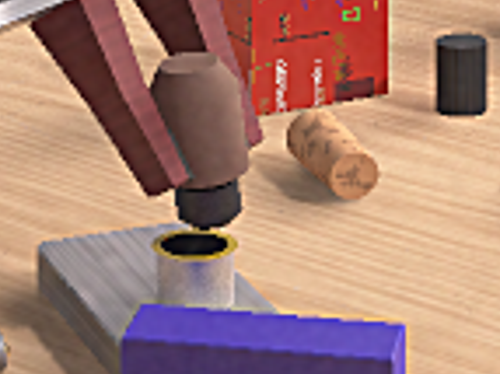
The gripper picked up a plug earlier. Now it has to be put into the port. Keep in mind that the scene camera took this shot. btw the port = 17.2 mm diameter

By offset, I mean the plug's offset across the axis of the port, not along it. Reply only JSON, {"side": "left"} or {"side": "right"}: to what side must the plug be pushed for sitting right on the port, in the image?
{"side": "left"}

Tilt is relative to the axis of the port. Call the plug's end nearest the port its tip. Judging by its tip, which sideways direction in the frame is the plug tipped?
Right

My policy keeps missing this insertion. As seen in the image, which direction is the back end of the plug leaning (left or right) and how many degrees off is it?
Left, 6 degrees
